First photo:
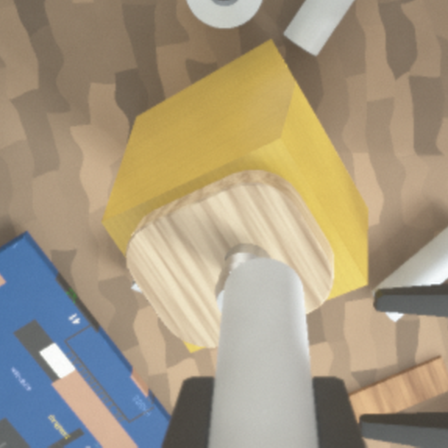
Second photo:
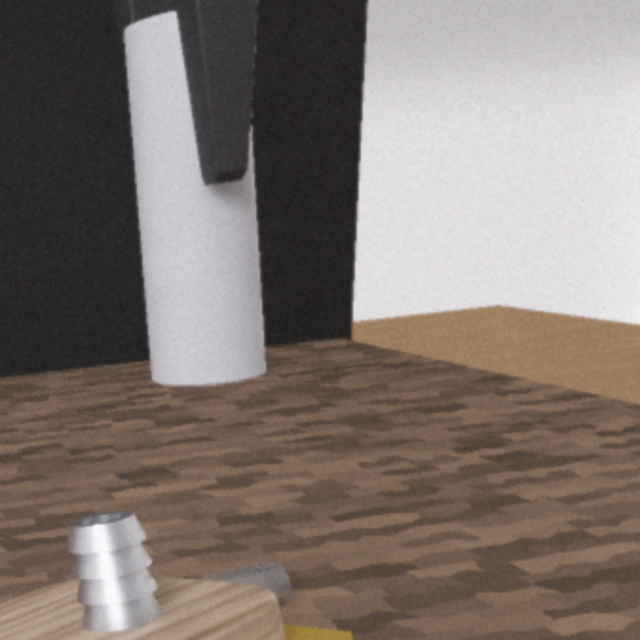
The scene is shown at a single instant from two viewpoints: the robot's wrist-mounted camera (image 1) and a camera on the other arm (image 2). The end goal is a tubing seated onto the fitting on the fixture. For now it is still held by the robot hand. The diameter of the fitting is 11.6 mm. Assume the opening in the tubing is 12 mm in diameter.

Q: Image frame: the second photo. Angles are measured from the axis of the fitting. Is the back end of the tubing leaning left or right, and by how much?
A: Right, 6.6°

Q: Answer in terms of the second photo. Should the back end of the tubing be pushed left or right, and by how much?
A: Left, 6.6°

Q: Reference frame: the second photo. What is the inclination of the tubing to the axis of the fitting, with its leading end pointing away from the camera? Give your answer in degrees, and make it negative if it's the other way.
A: 6.4

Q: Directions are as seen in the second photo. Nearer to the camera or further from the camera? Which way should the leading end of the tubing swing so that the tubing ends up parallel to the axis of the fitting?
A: nearer

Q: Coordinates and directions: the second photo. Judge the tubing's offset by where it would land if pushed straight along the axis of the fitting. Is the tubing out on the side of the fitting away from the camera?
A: No
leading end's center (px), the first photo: [263, 292]
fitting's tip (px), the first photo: [237, 304]
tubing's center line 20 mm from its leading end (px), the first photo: [263, 363]
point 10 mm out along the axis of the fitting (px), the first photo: [229, 335]
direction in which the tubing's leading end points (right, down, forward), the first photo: [0.00, -0.26, 0.97]
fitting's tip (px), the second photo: [101, 518]
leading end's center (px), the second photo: [208, 376]
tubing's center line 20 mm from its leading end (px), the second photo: [197, 227]
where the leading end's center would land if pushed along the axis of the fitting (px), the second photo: [233, 500]
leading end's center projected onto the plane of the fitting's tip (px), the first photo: [274, 241]

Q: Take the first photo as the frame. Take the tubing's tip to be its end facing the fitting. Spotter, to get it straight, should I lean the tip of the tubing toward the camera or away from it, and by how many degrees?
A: Toward the camera, 6.1°

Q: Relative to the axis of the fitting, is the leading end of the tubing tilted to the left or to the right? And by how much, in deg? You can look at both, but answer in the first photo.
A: 6.9 degrees left

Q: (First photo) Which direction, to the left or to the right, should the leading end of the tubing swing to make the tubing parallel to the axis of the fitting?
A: right
